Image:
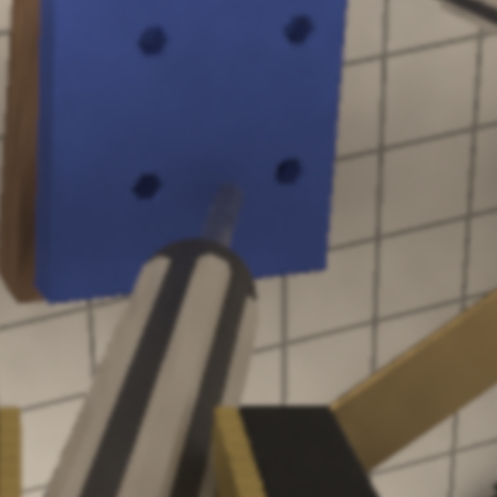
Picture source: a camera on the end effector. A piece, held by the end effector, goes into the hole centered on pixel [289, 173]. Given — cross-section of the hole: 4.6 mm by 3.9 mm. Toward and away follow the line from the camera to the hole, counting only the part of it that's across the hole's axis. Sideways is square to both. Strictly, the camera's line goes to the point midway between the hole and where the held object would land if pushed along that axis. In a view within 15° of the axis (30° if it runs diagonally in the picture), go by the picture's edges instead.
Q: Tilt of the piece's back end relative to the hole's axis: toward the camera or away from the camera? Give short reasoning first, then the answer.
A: Tip at [229, 194]
50 mm back along its center line: [189, 319]
If it were straight, that would be at [401, 343]
The difference has a component of 143.2 px toward the camera
At about 6.82 px/mm, that's 143.2 / 6.82 = 21.0 mm
Its back end leans asin(21.0 / 50) = 25° that way, so its tip points away from the camera
So: Toward
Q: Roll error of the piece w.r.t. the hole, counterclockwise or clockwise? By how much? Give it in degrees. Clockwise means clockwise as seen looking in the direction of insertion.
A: Hard to tell from this view: somewhere between 4° clockwise and 26° counterclockwise. A closer look or another angle would help.
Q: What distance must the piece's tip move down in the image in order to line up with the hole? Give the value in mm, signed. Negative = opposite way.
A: -8.2
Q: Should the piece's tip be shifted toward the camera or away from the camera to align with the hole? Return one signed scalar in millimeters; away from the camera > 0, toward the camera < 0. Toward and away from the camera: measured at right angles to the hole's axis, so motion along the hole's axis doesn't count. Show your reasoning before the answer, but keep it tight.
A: Tip at [229, 194], hole at [289, 173]
Gap along the axis ≈ 3.4 mm
Pushed straight in, it lands at [219, 186]
Its miss has a component of 44.8 px toward the camera
Scale that way ≈ 5.65 px/mm
Offset = 44.8 / 5.65 = 7.9 mm
So: 7.9
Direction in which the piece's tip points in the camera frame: [0.22, -0.25, 0.94]
